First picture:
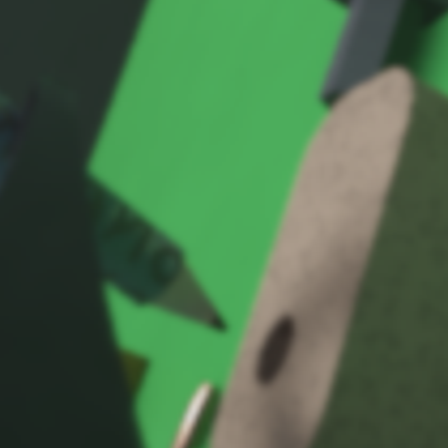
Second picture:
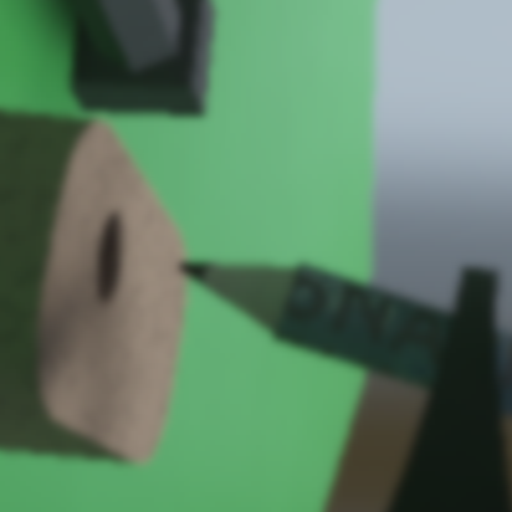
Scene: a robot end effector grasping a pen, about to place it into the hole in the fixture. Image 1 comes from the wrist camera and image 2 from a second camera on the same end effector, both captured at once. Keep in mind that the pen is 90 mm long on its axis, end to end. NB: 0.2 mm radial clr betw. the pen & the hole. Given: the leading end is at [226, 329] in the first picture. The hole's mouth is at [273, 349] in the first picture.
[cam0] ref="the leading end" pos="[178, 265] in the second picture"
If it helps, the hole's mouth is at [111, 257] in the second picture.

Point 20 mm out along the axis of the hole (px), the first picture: [147, 295]
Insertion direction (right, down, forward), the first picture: [0.85, 0.43, 0.30]
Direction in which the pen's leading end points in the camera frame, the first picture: [0.68, 0.63, 0.37]
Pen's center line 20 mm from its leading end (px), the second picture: [344, 319]
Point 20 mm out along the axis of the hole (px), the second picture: [285, 275]
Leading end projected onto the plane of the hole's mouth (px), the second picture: [110, 258]
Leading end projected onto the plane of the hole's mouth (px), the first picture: [273, 350]

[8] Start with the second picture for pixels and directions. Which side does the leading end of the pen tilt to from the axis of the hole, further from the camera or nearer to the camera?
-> Nearer

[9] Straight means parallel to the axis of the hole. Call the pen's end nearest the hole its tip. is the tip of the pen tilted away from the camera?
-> no

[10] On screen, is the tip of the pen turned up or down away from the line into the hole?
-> up

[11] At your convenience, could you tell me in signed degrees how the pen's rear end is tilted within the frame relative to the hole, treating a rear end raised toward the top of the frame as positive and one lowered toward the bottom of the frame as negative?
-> -13°

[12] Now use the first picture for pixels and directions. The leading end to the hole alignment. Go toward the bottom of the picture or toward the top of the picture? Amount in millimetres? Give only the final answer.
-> 0 mm
